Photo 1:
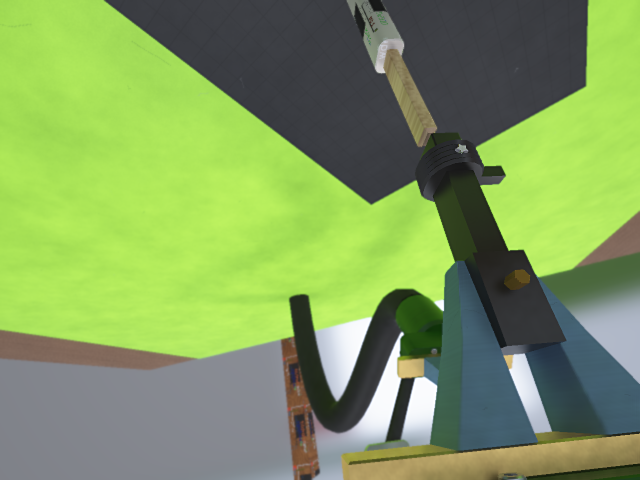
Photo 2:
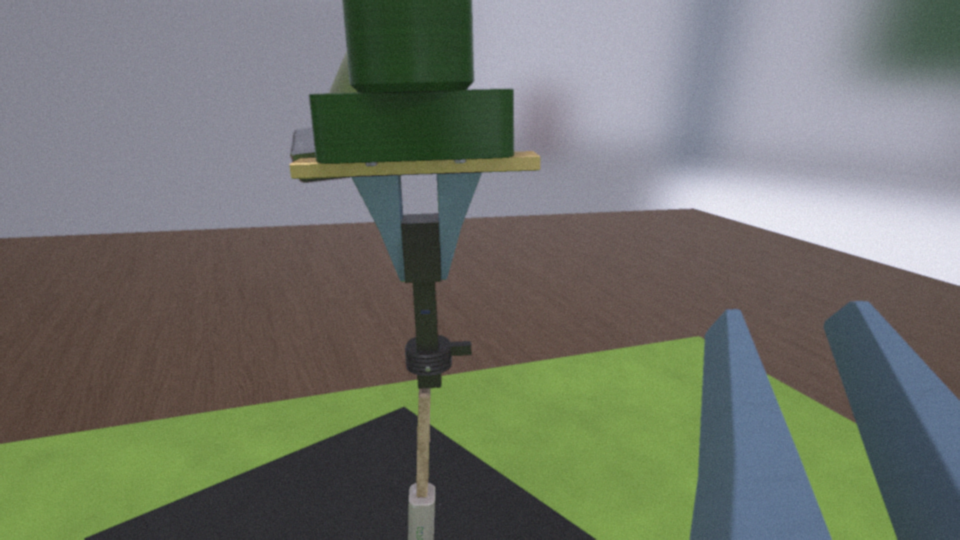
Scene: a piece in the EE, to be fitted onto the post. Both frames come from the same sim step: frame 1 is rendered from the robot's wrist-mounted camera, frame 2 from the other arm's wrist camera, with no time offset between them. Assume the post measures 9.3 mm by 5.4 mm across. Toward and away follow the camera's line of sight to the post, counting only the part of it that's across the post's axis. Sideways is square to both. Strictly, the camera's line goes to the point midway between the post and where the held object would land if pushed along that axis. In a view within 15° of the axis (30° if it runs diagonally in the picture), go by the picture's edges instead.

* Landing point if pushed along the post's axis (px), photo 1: (433, 138)
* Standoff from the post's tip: 4.6 mm
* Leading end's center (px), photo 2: (430, 380)
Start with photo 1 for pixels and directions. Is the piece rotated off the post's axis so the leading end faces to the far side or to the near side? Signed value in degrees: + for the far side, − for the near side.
2.8
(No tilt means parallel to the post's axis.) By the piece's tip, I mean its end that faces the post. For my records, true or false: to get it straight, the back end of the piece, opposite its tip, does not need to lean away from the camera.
False
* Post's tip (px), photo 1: (428, 139)
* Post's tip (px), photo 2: (424, 389)
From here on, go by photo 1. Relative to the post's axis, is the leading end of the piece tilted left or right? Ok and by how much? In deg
3.4 degrees right
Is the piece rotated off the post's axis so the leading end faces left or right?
Right
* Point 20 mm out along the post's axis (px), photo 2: (425, 350)
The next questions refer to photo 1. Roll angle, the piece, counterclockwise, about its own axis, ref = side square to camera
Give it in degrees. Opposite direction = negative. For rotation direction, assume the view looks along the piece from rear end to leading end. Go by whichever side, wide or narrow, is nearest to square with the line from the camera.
-33.5
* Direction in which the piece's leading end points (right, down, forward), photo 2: [0.03, 0.95, 0.30]
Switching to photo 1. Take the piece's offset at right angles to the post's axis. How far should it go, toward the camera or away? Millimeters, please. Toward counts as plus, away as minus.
+1.3 mm
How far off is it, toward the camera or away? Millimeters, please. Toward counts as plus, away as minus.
-1.3 mm
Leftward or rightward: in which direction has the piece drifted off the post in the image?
Rightward
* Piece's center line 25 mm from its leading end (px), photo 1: (457, 198)
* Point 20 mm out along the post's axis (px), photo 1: (446, 178)
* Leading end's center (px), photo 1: (437, 147)
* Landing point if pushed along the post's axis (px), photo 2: (429, 389)
